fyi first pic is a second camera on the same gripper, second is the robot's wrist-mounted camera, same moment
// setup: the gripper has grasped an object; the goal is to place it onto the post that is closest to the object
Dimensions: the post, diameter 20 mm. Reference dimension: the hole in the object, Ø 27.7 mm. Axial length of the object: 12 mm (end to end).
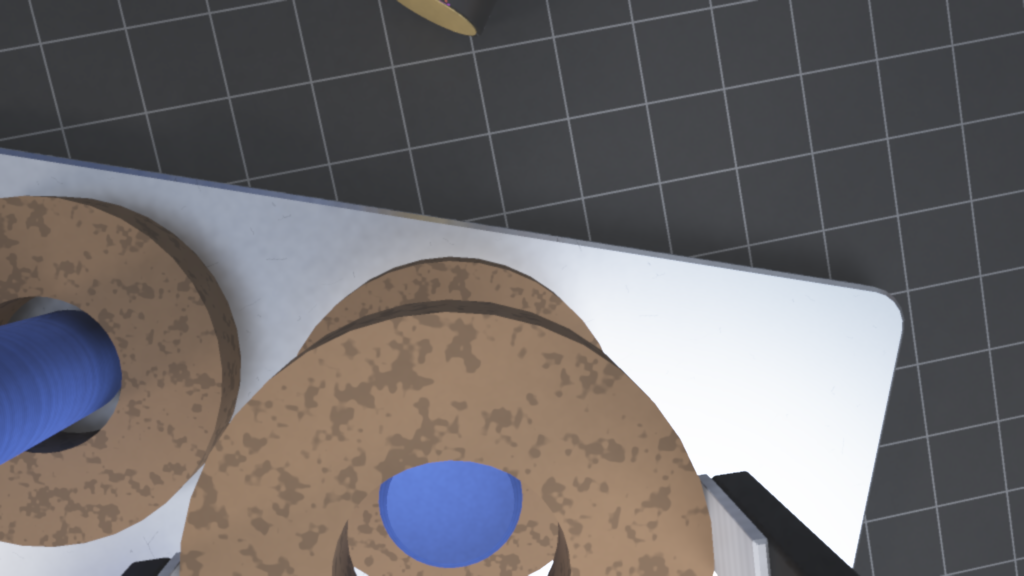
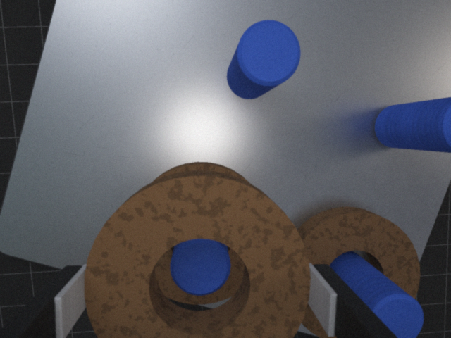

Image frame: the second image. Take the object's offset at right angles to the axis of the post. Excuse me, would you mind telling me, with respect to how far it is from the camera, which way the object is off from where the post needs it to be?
Too near the camera
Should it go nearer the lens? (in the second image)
No
